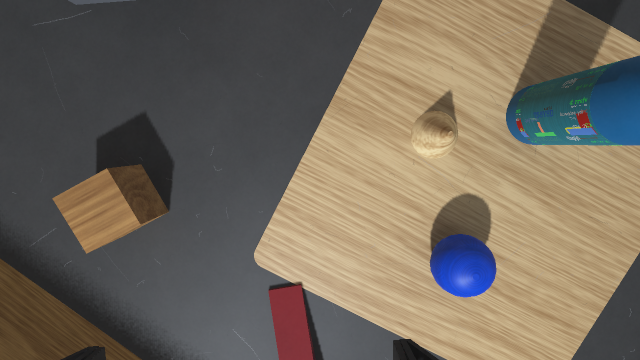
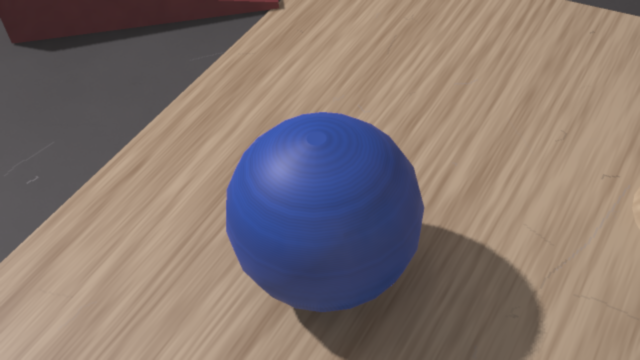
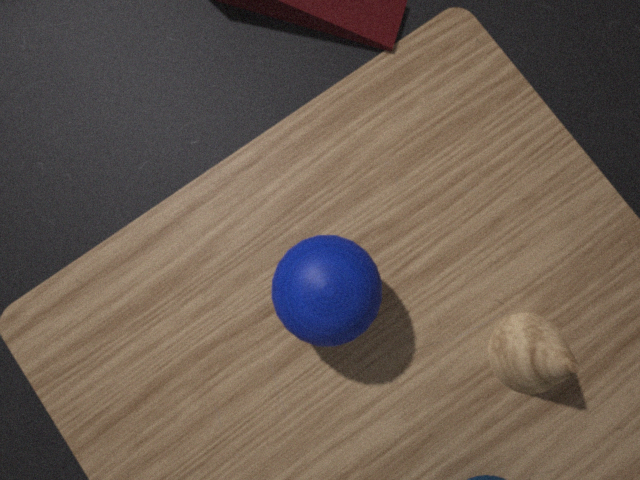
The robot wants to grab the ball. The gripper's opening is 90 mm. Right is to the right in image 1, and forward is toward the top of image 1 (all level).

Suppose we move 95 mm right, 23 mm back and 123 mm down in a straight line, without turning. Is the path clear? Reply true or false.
true
